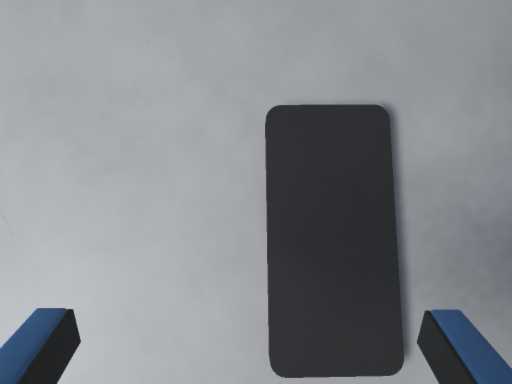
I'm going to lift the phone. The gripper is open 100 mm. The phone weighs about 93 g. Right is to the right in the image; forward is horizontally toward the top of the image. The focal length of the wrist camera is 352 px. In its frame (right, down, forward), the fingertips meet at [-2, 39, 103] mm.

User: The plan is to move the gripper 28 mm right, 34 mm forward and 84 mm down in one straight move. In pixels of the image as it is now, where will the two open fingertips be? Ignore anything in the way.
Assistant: [209, 219] and [393, 221]

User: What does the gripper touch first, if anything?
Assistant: Nothing
